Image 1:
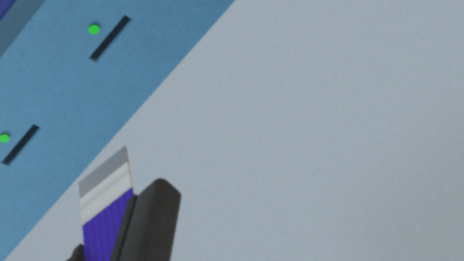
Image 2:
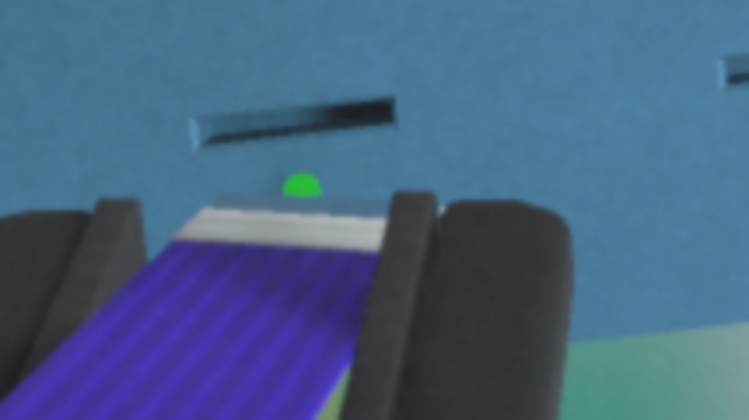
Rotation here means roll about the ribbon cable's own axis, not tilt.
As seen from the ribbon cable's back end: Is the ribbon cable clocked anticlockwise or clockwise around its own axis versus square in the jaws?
clockwise

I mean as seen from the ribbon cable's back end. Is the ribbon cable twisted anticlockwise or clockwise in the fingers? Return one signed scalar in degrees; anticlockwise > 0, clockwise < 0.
-5

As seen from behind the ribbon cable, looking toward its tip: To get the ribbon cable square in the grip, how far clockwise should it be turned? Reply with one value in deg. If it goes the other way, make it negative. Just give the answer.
-5

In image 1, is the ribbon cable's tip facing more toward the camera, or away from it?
away
